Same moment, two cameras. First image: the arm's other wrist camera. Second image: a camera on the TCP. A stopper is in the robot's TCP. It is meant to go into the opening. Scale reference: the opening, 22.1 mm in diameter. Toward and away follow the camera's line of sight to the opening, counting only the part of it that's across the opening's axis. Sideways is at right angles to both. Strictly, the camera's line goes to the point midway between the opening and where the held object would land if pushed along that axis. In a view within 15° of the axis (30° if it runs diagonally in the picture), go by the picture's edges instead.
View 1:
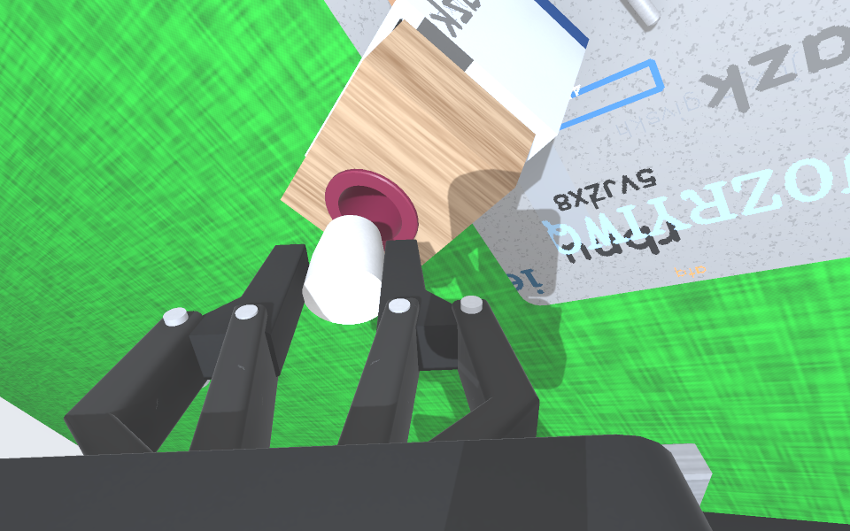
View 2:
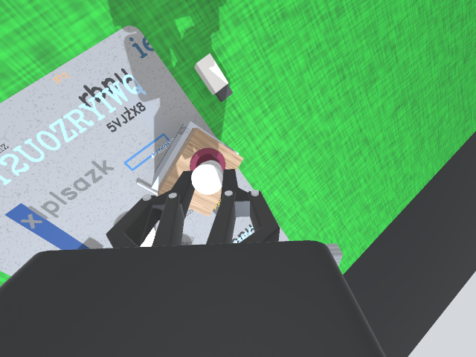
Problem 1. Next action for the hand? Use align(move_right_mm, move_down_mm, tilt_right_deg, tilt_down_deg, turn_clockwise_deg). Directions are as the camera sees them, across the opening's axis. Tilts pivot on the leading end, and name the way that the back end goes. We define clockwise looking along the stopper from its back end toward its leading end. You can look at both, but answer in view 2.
align(0.2, -1.1, 21, -4, 0)
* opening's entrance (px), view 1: [369, 214]
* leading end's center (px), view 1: [352, 237]
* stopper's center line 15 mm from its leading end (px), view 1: [348, 272]
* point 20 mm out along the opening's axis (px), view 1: [341, 256]
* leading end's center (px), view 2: [211, 170]
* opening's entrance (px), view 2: [208, 166]
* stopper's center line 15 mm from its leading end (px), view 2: [209, 175]
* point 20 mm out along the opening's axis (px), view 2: [214, 170]
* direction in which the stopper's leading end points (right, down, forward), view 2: [-0.01, -0.31, 0.95]
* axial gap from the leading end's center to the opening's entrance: 13 mm
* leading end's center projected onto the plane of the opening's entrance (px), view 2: [208, 167]
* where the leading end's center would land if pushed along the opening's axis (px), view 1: [370, 211]
